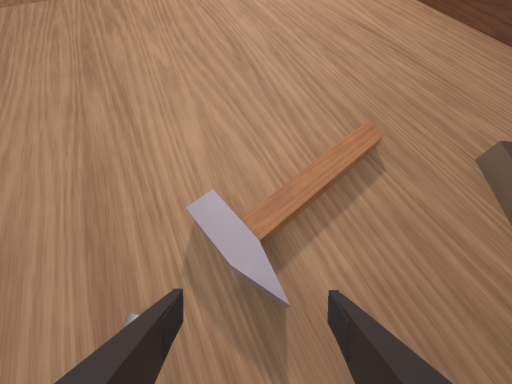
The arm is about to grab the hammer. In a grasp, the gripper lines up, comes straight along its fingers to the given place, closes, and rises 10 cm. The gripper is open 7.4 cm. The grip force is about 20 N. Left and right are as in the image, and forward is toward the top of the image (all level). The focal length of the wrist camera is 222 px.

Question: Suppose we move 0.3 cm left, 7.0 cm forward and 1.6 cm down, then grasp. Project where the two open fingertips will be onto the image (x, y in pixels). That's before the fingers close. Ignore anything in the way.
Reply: (201, 200) and (301, 201)

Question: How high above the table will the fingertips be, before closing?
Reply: 4.3 cm

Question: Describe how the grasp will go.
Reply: The fingers miss it, and close on air.

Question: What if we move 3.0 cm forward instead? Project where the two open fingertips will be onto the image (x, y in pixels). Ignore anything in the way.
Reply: (192, 246) and (318, 247)

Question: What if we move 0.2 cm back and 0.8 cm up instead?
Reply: (178, 309) and (332, 310)

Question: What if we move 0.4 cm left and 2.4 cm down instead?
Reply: (187, 308) and (309, 309)

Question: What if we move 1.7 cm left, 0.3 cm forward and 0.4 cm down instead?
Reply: (155, 298) and (293, 299)
